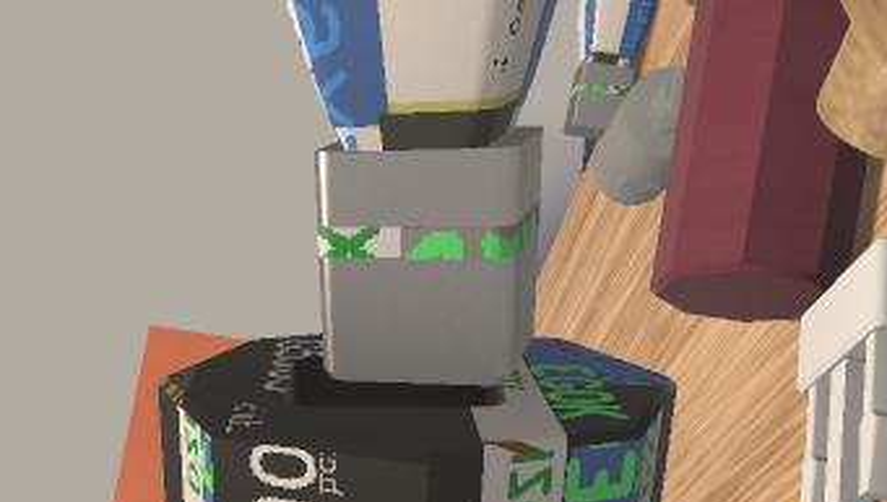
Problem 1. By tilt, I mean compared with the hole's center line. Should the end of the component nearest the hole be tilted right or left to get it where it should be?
left
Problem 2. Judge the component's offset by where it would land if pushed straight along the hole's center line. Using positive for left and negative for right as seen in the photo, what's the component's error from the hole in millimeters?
-4 mm
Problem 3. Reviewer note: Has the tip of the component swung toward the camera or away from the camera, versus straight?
The tip has swung 3° away from the camera.
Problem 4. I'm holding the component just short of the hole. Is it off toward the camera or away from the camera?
It's off away from the camera.
